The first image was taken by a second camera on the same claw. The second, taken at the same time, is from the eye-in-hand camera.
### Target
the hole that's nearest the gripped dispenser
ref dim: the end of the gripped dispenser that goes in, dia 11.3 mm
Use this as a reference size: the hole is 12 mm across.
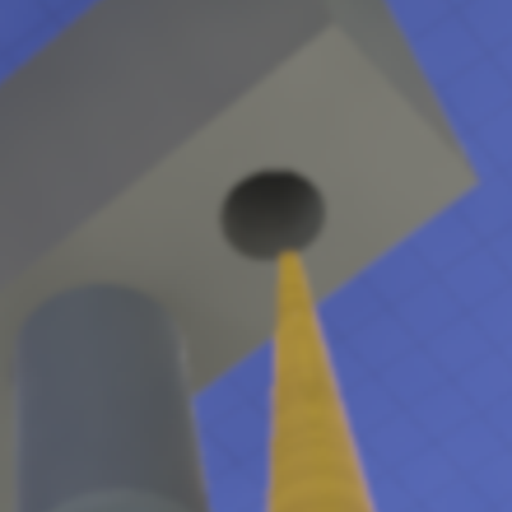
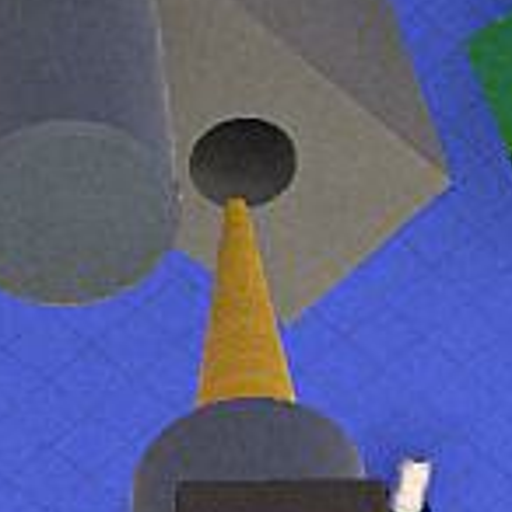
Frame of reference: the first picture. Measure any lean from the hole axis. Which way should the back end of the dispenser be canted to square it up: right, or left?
It should be canted right.
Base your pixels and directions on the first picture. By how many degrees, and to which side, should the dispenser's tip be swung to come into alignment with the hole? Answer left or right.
5 degrees, left
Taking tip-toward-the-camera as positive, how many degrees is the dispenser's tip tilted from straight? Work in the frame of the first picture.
2 degrees
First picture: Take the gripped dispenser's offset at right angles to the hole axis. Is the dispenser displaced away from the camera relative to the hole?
Yes
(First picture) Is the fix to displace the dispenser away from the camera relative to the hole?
No
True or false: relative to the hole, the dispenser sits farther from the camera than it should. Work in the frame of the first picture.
True
